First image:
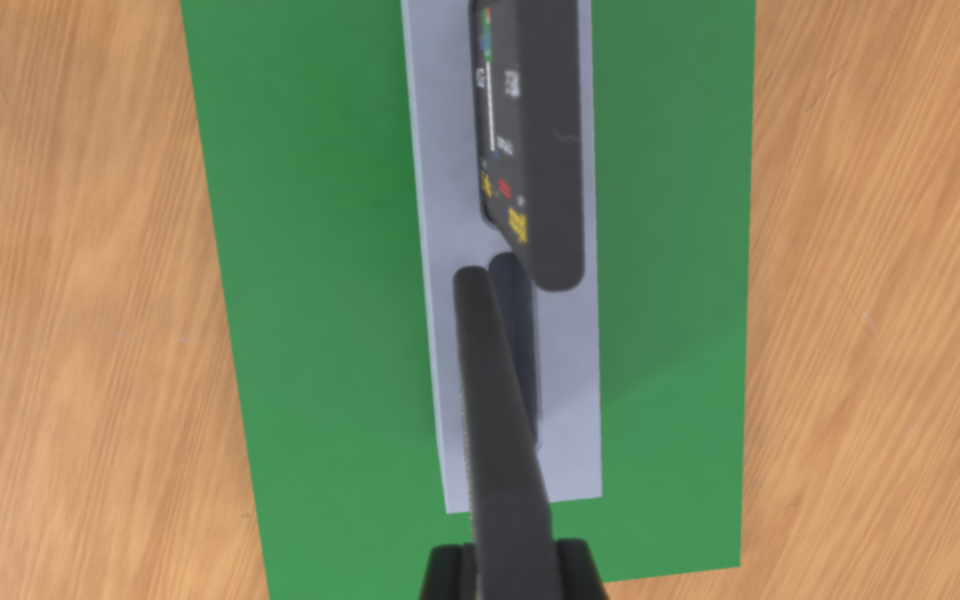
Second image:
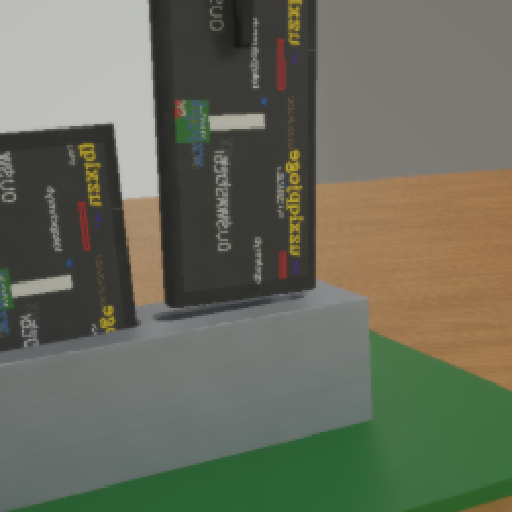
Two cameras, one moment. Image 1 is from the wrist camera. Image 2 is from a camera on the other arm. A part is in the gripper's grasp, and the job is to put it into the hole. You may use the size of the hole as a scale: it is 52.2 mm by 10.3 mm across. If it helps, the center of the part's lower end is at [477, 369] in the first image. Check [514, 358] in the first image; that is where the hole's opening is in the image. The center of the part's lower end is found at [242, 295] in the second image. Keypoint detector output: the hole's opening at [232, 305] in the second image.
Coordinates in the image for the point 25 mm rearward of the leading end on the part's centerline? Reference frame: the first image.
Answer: [484, 415]

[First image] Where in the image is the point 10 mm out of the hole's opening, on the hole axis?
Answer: [520, 372]

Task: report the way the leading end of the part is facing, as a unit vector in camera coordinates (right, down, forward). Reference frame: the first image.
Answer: [-0.06, -0.31, 0.95]

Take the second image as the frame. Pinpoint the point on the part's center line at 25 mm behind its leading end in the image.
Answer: [240, 217]

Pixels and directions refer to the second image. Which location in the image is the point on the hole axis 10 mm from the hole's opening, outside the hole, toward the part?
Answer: [229, 275]

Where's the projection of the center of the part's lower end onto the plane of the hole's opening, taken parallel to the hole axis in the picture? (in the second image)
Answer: [243, 311]

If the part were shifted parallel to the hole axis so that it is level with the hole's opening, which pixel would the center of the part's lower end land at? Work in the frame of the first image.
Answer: [475, 361]

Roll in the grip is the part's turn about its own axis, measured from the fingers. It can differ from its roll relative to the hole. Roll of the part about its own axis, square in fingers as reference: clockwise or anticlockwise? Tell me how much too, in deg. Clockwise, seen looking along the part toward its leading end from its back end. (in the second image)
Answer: 0.2 deg clockwise

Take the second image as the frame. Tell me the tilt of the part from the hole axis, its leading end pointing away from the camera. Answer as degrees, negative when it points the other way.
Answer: 1.9

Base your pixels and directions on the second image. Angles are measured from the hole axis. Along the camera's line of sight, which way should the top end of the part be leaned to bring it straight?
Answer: Away from the camera

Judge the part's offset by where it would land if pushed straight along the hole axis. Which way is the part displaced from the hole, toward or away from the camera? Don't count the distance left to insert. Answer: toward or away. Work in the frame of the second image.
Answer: toward

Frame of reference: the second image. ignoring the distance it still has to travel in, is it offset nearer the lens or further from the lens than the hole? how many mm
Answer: nearer the lens, 8.9 mm

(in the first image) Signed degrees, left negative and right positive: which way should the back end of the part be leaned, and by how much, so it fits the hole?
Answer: +3.2°
